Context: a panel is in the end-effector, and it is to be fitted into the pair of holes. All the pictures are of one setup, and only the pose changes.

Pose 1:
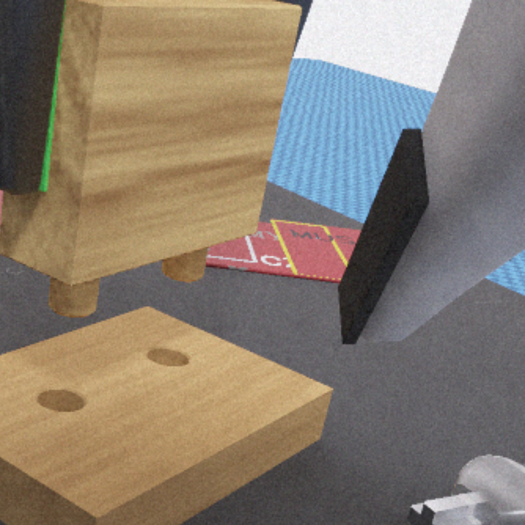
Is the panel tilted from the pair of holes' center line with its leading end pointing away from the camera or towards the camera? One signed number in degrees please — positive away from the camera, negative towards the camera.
0

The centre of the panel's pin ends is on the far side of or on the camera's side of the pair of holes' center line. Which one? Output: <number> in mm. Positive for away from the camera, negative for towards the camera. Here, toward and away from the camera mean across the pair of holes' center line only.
0.0

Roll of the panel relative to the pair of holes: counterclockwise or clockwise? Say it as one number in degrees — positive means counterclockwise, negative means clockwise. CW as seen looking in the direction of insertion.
0

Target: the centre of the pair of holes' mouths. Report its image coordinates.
(117,376)

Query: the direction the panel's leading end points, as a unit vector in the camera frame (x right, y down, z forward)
[-0.12, 0.89, 0.45]

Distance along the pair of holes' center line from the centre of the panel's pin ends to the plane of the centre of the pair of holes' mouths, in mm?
16.5 mm

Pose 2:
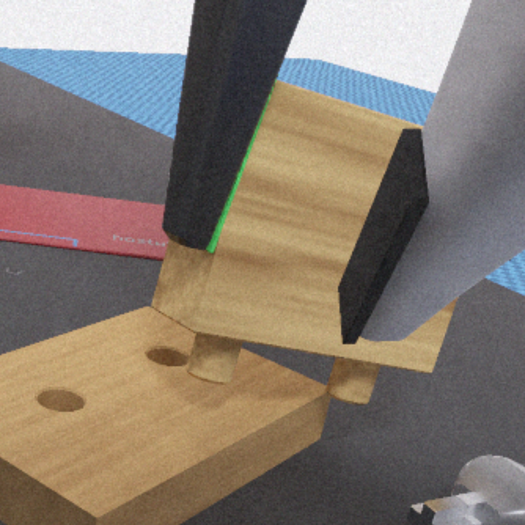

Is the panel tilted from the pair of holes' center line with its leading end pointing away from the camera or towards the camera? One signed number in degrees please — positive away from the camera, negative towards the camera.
-14

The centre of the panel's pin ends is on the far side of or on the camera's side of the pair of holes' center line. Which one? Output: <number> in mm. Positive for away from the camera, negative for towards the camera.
-1.0

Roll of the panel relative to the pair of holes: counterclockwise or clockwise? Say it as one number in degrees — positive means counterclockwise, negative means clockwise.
-28

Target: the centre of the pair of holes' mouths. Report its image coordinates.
(117,376)

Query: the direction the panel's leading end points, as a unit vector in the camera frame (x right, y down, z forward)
[-0.24, 0.94, 0.23]

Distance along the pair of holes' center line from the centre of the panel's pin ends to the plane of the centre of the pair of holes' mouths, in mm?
3.9 mm

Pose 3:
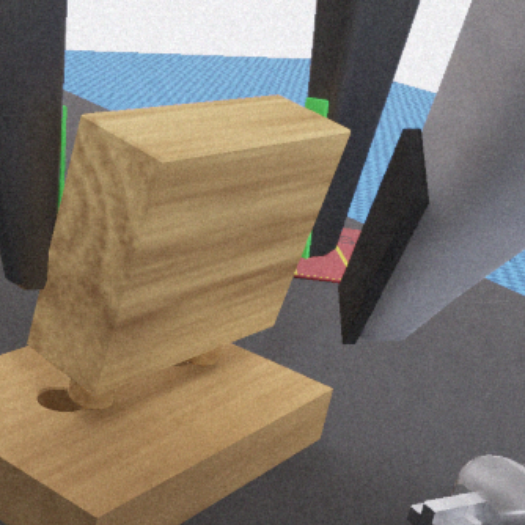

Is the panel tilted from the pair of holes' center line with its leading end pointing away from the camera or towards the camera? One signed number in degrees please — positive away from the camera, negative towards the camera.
6

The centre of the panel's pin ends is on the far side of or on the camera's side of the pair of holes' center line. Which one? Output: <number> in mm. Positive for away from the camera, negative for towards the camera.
-0.3

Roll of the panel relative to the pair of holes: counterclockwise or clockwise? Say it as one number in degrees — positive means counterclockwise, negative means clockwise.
-1

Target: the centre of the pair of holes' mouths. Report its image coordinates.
(117,376)

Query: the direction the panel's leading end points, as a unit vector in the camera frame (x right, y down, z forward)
[-0.24, 0.81, 0.54]

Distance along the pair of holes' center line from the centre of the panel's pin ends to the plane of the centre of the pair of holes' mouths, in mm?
1.1 mm

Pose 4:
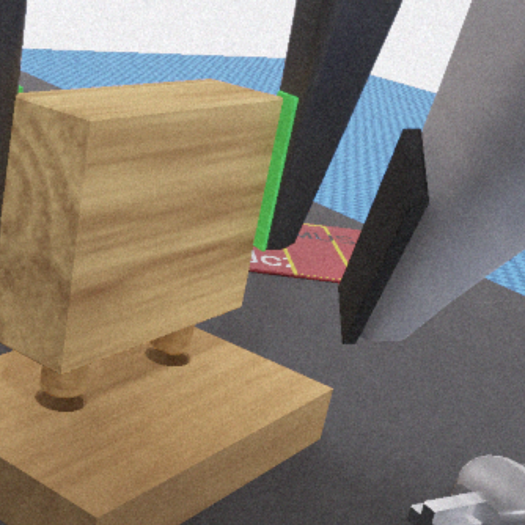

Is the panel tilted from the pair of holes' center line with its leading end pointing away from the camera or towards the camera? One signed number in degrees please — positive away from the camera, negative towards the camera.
0

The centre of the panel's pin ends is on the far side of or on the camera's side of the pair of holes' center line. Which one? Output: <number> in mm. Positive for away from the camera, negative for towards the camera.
0.0

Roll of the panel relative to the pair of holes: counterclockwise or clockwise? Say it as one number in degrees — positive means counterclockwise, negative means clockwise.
0

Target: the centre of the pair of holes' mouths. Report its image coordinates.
(117,376)

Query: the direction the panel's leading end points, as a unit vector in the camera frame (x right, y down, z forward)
[-0.12, 0.89, 0.45]

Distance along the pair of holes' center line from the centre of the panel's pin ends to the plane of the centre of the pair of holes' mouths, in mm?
1.9 mm

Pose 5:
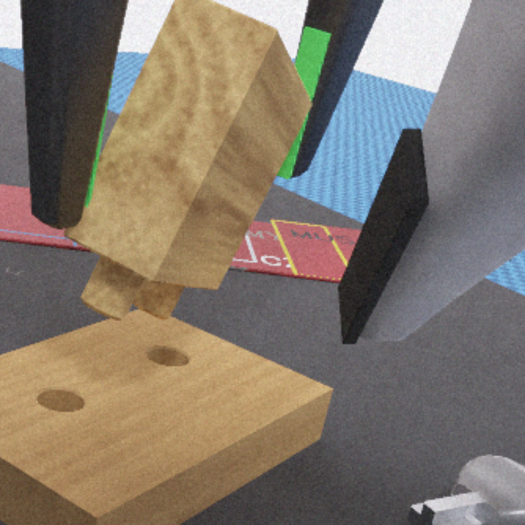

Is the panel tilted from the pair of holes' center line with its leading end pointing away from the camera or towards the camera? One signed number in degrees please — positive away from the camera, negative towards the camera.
-15

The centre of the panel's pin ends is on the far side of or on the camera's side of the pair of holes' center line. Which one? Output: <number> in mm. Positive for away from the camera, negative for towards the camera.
0.1

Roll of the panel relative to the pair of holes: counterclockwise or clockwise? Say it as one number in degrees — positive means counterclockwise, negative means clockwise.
18

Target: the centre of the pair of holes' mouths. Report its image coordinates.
(117,376)

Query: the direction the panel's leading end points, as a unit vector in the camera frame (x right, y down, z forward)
[-0.44, 0.88, 0.20]

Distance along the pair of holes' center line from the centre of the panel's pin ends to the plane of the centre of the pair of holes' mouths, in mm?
12.7 mm

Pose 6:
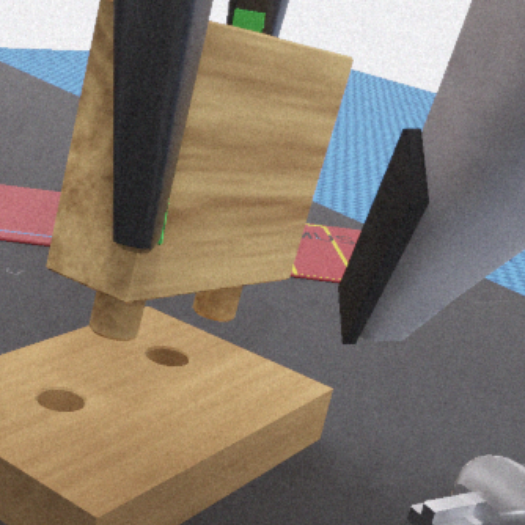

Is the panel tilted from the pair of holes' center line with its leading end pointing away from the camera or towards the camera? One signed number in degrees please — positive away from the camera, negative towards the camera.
-6

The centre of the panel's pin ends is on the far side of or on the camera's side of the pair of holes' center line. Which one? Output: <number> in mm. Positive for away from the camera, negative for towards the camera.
-4.7

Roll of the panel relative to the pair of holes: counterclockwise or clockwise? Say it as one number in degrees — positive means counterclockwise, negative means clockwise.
1

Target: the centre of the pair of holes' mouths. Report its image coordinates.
(117,376)

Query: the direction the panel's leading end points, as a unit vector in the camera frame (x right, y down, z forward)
[-0.21, 0.91, 0.35]

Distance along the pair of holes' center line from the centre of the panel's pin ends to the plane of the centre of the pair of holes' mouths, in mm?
13.6 mm

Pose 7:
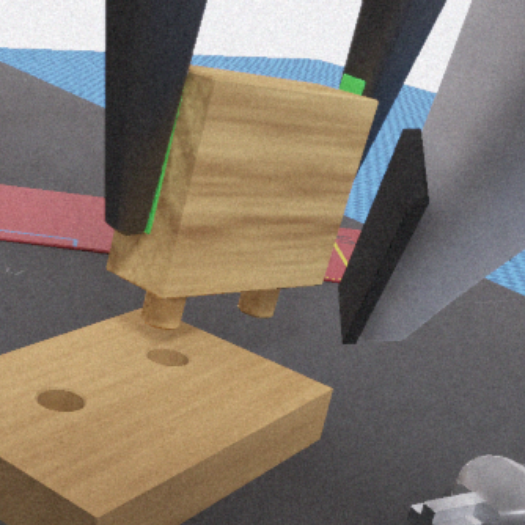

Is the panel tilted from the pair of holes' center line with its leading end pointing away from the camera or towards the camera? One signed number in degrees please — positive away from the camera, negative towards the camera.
-4

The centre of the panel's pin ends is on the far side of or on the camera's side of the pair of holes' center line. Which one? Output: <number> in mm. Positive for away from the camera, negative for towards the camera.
29.5

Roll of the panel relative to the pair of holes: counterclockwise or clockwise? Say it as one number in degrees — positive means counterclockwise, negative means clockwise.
-8

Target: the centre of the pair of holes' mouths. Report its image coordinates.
(117,376)

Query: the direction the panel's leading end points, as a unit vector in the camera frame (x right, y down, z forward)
[-0.20, 0.90, 0.38]

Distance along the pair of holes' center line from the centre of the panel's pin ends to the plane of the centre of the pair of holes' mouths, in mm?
2.1 mm

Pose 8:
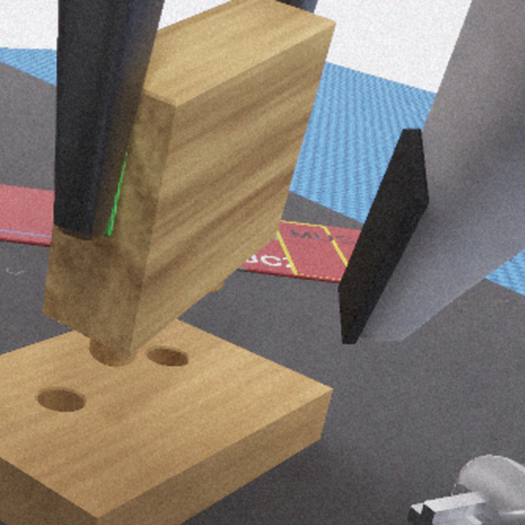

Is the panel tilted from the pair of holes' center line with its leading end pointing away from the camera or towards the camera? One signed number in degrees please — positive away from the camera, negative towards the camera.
12

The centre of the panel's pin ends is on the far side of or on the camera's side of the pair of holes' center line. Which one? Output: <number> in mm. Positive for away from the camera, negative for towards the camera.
-2.4

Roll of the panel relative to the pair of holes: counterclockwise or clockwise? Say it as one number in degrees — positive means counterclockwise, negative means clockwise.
9

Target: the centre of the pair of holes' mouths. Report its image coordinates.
(117,376)

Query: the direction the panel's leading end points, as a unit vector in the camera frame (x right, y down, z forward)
[-0.13, 0.77, 0.62]

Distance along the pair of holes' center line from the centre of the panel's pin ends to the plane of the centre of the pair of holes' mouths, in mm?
13.8 mm
